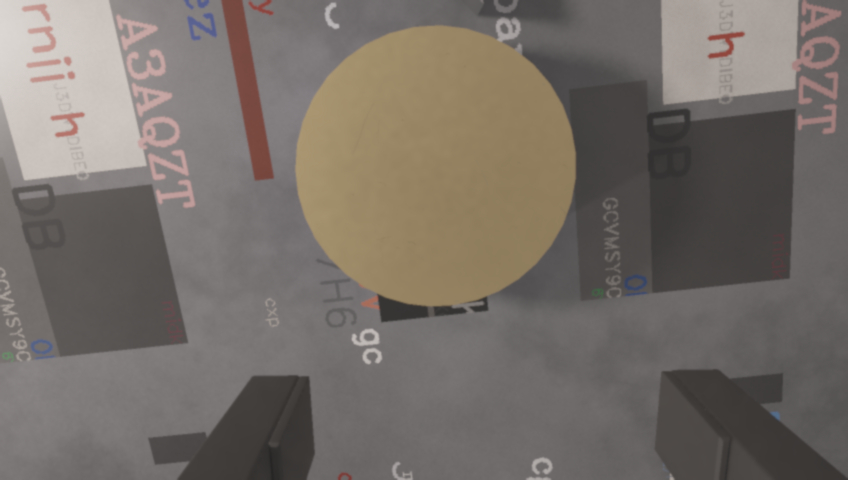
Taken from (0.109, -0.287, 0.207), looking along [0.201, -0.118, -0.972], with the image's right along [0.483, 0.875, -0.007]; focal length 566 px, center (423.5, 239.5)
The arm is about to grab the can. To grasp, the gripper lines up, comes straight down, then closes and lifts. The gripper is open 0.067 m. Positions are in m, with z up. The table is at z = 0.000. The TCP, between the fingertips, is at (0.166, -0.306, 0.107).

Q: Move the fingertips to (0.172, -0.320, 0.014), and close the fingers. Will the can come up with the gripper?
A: No

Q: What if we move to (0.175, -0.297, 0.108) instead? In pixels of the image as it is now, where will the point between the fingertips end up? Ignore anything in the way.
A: (547, 432)
